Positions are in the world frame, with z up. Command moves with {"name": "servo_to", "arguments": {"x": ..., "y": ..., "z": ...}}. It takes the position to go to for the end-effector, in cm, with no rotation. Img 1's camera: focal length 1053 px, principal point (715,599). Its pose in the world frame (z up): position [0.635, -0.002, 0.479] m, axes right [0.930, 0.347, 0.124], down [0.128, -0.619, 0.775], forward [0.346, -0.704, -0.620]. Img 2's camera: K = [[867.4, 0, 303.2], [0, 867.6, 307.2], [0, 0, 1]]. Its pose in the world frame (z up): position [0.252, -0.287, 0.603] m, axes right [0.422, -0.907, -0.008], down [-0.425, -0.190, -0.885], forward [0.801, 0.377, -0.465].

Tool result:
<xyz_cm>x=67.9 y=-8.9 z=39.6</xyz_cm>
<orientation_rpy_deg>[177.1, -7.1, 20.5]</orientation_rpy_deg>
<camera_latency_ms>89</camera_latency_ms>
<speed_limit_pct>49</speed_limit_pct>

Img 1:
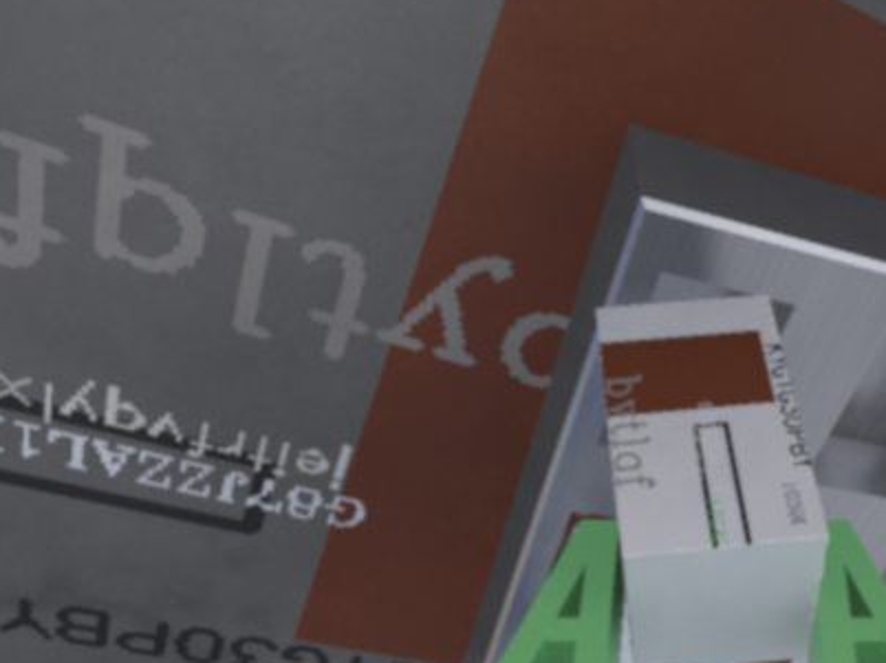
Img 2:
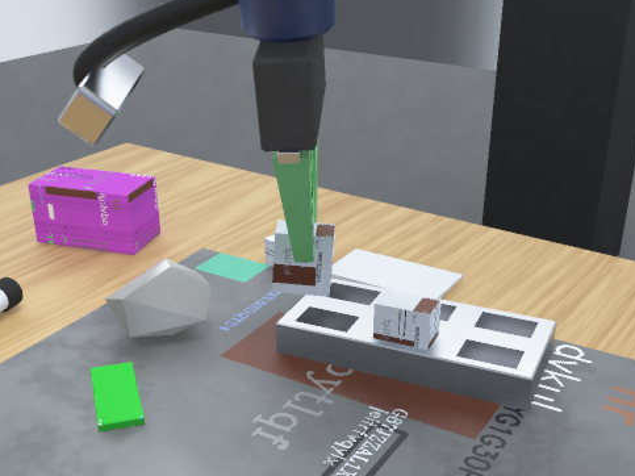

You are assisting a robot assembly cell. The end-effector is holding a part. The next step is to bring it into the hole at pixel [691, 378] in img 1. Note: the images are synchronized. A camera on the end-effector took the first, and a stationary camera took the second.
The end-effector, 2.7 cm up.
{"name": "servo_to", "arguments": {"x": 67.9, "y": -8.9, "z": 42.3}}

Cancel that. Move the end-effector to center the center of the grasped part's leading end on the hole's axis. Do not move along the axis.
{"name": "servo_to", "arguments": {"x": 68.7, "y": -10.2, "z": 39.6}}

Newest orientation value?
[177.1, -7.1, 20.5]
